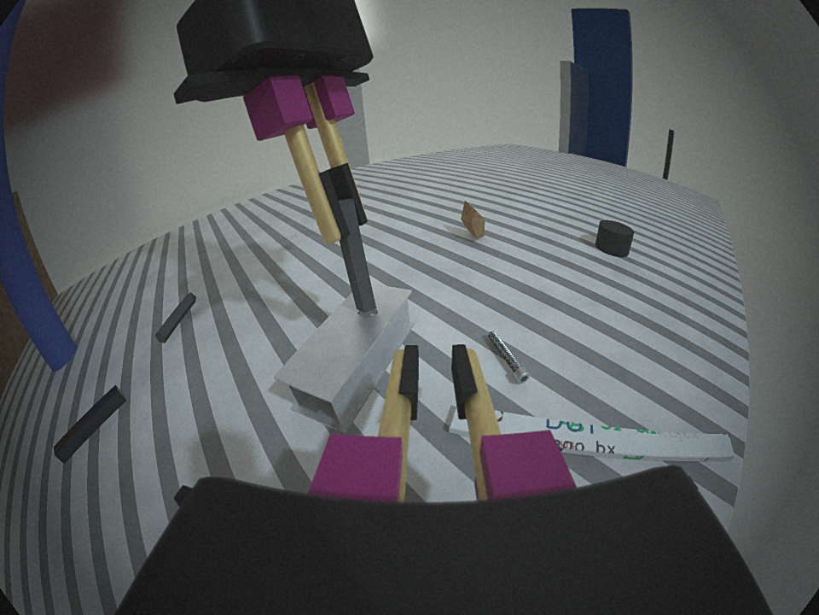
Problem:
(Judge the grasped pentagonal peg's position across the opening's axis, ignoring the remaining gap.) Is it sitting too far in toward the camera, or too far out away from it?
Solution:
Too far out away from it

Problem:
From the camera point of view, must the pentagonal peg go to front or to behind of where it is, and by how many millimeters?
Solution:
To front, 1.8 mm

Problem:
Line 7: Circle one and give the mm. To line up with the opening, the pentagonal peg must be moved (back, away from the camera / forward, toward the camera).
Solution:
Forward, toward the camera, 1.8 mm

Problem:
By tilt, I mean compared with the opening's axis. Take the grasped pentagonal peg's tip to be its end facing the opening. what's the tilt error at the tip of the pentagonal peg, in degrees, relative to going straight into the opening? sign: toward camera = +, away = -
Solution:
+2°

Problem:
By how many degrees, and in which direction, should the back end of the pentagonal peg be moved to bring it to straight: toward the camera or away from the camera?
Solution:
2°, toward the camera

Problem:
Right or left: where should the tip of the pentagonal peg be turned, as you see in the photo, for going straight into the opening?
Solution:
left
